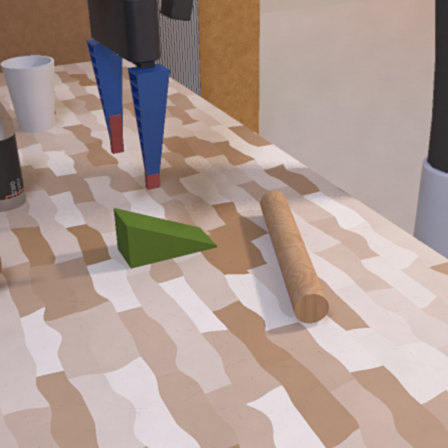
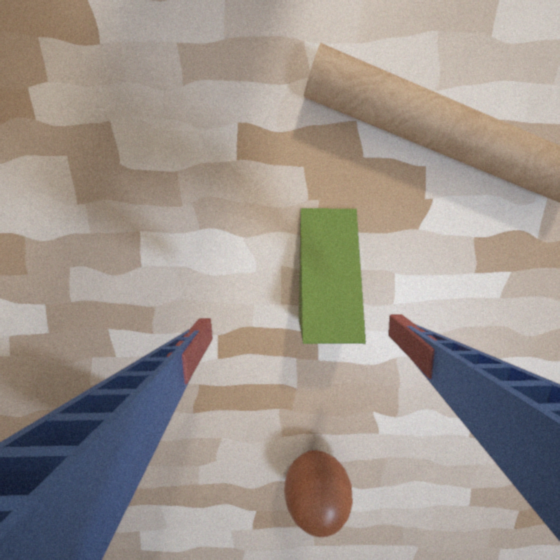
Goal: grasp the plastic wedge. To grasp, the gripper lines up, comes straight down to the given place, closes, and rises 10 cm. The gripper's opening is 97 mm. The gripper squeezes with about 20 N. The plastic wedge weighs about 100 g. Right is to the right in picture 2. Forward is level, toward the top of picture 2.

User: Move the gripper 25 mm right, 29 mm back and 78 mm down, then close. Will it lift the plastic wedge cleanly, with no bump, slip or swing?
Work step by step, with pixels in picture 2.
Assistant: Open fingertips: (265, 326) and (379, 323)
Their height above the table: 7 mm
Way in: clear.
The fingers overlap it by 41 mm from their tips.
Width at the pads: 44 mm
Once gripped, the pads press on it head-on.
Weight: about 100 g
Center of mass: (328, 287), 33 mm horizontally from the middle of where it's gripped
The pads can hold that.
Answer: Yes

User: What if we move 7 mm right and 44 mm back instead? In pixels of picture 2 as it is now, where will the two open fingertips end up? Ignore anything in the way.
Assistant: (227, 399) and (393, 396)

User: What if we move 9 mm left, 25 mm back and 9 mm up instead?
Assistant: (193, 378) and (373, 374)
